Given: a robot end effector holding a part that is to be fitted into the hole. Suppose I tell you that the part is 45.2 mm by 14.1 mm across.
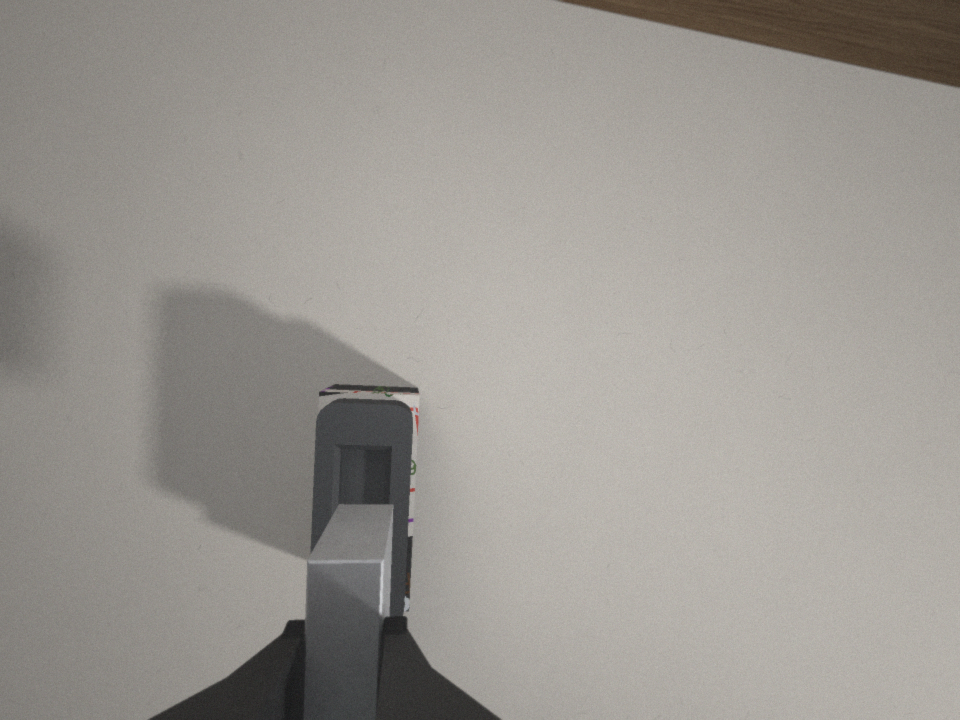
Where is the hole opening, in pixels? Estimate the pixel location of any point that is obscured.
(360, 517)

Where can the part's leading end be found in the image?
(363, 588)

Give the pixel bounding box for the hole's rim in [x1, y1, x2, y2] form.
[334, 450, 386, 583]

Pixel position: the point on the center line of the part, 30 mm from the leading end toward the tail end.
(347, 653)

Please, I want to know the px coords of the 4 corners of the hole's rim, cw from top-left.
(339, 450), (386, 451), (379, 582), (334, 583)

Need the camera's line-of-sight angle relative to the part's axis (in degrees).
24°

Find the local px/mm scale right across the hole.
2.9

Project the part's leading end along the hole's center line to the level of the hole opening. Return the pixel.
(374, 529)

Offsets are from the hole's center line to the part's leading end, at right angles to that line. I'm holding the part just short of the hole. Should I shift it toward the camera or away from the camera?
I should shift it toward the camera.

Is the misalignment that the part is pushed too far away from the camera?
Yes

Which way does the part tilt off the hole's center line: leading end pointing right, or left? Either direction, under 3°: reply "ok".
ok

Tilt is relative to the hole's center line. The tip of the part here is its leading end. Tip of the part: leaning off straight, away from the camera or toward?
Away

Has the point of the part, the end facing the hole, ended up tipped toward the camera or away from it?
Away from it

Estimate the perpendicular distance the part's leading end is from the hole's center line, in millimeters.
6.9 mm
